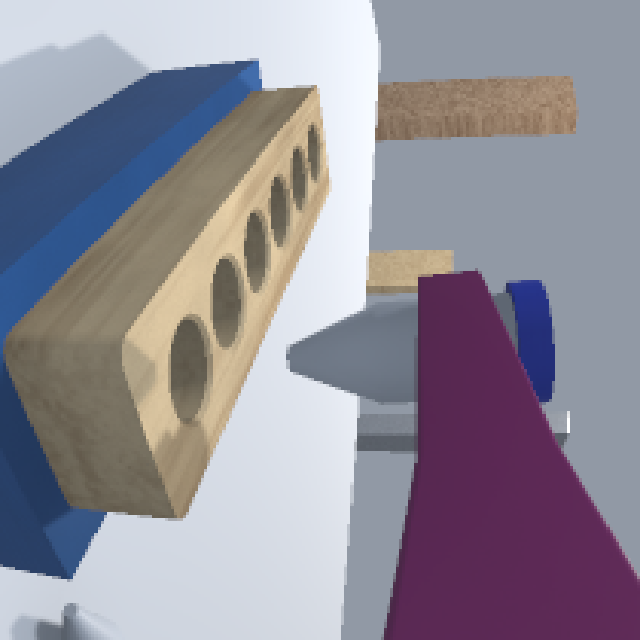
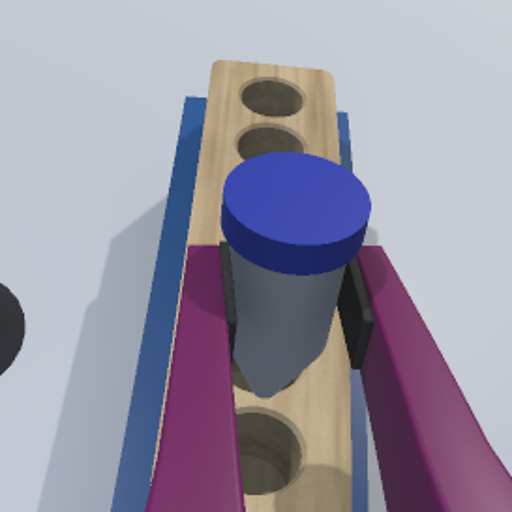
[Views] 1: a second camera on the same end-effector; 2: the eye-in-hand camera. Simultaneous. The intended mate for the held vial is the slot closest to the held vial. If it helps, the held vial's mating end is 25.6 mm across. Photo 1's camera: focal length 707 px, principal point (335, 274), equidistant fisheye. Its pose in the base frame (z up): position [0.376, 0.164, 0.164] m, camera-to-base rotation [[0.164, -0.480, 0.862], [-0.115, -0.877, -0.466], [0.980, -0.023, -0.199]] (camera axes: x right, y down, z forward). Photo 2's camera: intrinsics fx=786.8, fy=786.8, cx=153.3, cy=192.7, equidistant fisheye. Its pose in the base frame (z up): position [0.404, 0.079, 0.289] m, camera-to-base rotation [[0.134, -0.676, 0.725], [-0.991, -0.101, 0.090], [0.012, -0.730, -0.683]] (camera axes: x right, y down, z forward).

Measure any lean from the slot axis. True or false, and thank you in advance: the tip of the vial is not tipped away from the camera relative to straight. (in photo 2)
True
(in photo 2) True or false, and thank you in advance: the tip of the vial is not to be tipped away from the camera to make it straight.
False
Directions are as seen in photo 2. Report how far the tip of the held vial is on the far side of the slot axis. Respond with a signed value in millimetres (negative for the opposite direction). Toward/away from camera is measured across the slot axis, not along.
+4.5
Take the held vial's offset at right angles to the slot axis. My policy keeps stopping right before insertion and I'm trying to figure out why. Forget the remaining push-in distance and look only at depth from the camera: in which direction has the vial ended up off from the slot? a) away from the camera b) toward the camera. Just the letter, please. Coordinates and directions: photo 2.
a
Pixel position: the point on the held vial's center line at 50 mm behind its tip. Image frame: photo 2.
(289, 246)
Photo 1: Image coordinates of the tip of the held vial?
(289, 358)
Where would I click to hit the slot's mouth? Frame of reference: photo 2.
(254, 450)
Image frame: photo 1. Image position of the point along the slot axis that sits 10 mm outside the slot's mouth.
(228, 371)
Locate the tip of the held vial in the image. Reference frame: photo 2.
(264, 389)
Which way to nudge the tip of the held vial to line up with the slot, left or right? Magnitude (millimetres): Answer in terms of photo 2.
right, 1.4 mm
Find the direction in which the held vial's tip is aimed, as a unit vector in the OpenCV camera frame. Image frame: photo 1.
[-0.99, 0.08, 0.13]
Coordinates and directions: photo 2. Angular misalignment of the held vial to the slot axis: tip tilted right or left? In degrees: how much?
right, 1°
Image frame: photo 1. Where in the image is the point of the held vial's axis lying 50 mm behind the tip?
(488, 345)
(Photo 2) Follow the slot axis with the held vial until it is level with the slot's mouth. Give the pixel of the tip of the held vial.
(253, 436)
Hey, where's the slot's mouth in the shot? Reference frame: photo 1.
(192, 370)
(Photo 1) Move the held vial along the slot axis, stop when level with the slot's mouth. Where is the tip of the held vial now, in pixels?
(197, 357)
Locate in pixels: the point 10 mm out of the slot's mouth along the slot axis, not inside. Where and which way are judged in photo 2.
(259, 433)
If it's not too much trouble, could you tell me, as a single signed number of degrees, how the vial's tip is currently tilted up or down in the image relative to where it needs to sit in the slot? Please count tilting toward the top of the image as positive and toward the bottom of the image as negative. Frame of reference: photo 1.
-4°
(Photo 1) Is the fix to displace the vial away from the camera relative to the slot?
No
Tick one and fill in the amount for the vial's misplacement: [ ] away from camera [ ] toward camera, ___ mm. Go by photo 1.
Away from camera, 3.3 mm
